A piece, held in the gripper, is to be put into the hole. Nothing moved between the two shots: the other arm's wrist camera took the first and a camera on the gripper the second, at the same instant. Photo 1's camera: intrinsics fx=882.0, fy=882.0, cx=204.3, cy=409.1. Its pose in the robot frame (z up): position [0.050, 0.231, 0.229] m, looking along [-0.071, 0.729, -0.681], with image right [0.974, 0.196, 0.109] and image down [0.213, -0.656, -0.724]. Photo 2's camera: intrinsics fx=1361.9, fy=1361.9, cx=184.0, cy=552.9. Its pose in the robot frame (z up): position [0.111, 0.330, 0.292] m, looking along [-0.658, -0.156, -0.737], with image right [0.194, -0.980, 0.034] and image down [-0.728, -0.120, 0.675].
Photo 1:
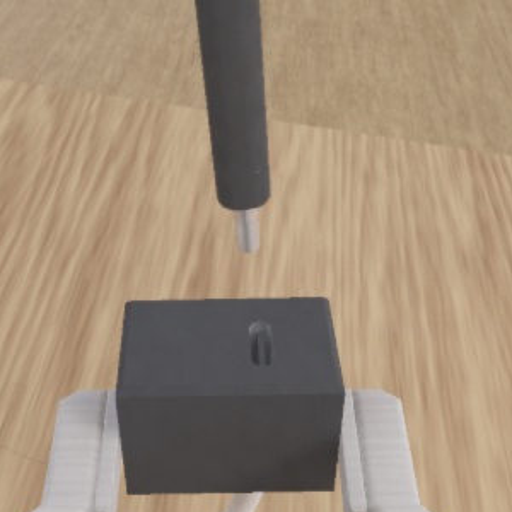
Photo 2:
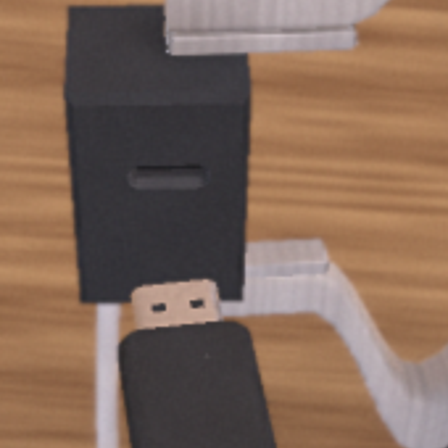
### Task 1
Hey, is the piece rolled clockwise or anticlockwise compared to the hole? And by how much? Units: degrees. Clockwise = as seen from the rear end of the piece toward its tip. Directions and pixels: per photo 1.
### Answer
1° anticlockwise
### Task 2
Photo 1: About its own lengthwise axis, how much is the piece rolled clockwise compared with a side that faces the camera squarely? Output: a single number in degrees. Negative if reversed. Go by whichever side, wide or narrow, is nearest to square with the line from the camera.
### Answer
0
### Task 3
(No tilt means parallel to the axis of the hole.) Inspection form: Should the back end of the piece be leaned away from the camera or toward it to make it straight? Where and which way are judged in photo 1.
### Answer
The back end should be leaned 6° away from the camera.
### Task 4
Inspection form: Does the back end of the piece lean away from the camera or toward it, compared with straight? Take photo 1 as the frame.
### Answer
The back end leans 6° toward the camera.
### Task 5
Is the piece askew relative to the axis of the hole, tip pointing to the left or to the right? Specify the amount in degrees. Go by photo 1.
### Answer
4° right
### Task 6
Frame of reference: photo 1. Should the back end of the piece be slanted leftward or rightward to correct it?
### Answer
It should be slanted rightward.
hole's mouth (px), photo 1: [261, 343]
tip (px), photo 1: [246, 230]
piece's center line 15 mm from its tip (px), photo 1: [235, 104]
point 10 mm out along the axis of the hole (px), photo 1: [263, 273]
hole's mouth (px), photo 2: [169, 177]
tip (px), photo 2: [173, 290]
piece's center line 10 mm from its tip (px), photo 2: [188, 367]
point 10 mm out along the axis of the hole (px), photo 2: [171, 237]
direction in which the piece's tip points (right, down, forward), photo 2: [-0.14, -0.81, 0.57]
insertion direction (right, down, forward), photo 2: [-0.03, -0.77, 0.64]
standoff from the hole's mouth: 15.7 mm
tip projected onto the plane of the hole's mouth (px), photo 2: [170, 193]
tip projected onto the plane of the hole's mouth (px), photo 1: [245, 344]
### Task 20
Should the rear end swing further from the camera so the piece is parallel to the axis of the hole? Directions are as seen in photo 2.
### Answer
no
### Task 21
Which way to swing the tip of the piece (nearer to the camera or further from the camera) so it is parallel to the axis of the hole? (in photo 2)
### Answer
further
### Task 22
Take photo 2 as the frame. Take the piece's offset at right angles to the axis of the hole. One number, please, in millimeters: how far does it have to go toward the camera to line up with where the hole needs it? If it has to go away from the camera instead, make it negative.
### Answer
+2.0 mm
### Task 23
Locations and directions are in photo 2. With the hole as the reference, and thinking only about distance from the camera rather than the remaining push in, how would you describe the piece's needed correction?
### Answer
Closer to the camera
